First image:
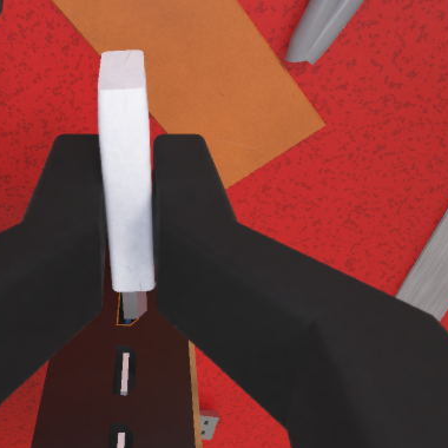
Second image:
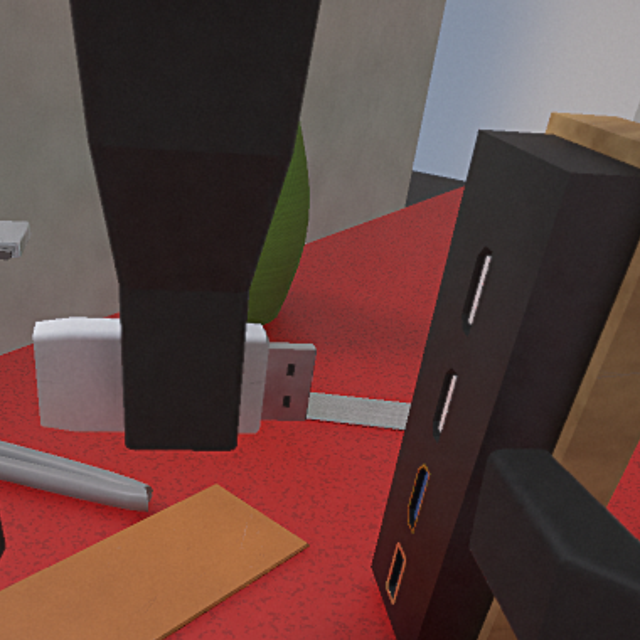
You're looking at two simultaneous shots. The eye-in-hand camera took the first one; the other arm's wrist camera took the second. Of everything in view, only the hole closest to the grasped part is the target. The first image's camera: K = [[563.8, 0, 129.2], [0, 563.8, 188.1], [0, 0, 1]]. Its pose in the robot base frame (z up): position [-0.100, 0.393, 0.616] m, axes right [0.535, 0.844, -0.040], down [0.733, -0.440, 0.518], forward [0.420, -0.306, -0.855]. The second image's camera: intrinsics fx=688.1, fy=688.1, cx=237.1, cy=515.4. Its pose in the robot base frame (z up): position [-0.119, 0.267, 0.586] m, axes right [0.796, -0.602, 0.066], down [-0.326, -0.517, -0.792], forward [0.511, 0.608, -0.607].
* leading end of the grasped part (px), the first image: (135, 294)
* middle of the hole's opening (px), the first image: (125, 369)
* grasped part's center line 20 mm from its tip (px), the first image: (130, 214)
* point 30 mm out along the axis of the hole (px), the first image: (124, 268)
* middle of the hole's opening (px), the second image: (442, 404)
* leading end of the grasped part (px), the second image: (308, 381)
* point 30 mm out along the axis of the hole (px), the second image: (285, 401)
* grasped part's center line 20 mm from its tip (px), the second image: (200, 378)
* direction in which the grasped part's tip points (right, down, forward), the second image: [0.99, -0.01, 0.16]
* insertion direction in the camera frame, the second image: [0.99, 0.00, 0.11]
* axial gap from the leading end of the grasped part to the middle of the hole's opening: 25.6 mm
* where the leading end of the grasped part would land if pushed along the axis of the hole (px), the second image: (442, 384)
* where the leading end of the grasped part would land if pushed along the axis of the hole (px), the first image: (134, 379)
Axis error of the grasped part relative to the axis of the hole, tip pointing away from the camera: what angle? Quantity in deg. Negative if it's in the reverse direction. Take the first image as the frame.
1
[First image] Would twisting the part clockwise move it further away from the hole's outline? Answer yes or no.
No
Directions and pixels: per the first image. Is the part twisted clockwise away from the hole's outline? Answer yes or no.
No
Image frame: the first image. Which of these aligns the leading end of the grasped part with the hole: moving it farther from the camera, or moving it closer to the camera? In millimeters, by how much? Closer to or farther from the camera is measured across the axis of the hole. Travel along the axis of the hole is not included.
3.0 mm farther
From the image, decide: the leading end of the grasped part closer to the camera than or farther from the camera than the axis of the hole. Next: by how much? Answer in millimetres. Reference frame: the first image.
3.0 mm closer
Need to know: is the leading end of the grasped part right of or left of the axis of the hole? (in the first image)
right
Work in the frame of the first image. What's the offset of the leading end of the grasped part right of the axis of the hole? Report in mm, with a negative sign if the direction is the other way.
2.2
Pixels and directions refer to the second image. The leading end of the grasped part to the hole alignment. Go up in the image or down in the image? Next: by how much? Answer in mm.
3.7 mm down
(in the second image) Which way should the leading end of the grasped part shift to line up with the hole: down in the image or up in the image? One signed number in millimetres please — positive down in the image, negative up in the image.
3.7
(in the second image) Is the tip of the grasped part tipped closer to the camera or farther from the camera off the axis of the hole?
farther
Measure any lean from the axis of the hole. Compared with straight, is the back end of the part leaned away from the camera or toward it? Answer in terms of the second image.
Toward the camera
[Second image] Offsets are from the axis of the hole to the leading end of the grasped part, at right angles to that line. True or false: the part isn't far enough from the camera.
False
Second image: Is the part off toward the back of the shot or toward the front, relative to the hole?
Toward the back
